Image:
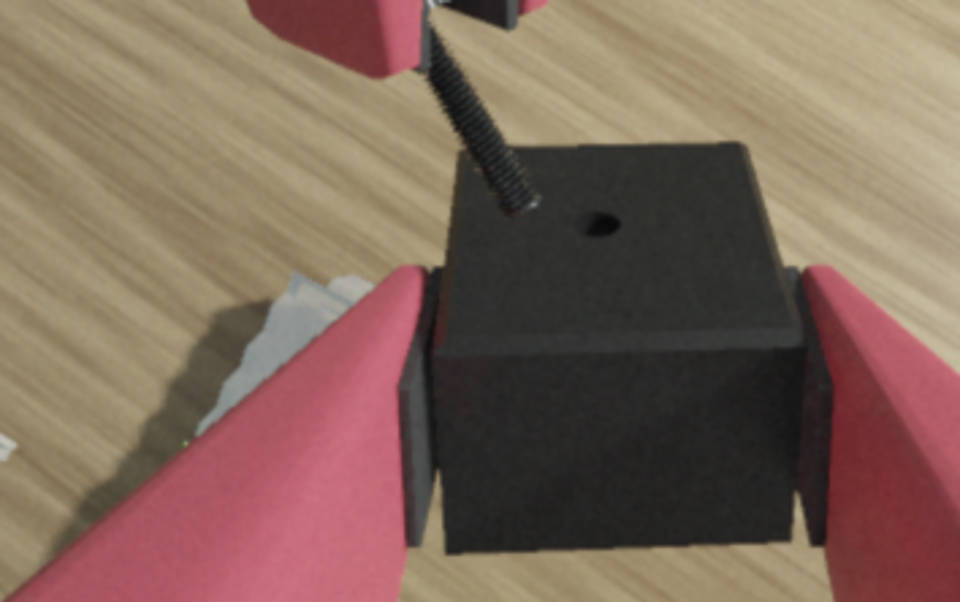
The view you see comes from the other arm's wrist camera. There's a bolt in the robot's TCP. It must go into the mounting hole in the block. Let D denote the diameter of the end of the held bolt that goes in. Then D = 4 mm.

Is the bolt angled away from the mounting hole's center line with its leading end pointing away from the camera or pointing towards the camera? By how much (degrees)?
Towards, 18.7°

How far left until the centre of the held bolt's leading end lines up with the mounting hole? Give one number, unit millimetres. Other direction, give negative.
-7.1

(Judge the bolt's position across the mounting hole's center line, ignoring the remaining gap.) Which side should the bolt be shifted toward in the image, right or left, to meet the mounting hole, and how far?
Right, 7.1 mm

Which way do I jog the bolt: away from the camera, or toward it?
away

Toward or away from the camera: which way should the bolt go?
Away from the camera

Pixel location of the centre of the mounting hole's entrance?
(597, 224)

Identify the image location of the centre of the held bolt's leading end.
(523, 208)

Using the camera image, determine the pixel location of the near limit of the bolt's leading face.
(519, 215)

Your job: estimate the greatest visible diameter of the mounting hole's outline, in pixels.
47 px

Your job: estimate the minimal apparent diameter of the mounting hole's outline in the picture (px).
25 px

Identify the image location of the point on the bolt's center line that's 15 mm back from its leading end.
(437, 65)

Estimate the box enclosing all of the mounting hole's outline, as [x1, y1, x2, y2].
[574, 211, 621, 237]

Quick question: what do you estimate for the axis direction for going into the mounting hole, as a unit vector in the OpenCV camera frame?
[-0.01, 0.92, 0.40]

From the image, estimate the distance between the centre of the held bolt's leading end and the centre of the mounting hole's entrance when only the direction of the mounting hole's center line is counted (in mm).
10.1 mm

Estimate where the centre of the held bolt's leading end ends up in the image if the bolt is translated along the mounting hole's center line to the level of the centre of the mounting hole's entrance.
(526, 301)

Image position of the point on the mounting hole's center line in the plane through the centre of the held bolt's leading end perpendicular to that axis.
(597, 137)
